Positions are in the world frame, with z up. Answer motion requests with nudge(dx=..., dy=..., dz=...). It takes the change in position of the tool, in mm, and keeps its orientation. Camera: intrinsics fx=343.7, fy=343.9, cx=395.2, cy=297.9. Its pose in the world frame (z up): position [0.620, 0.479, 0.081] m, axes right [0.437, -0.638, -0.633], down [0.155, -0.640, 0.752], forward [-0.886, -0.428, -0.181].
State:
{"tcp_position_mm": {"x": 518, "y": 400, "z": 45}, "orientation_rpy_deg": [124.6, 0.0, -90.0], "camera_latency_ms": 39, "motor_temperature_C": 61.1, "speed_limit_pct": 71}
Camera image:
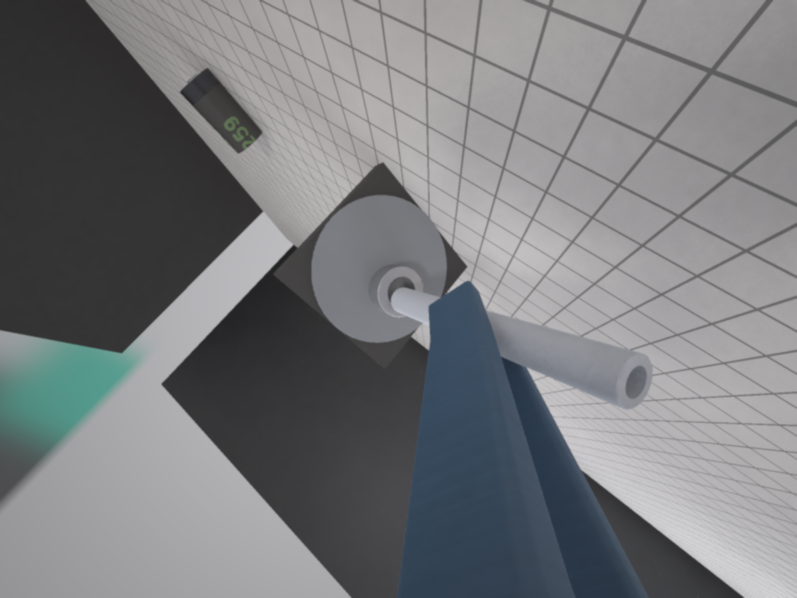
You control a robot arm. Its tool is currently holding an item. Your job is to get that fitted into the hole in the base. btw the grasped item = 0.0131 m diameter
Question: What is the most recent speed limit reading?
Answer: 71%
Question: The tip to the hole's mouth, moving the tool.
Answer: nudge(dx=-1, dy=3, dz=-3)
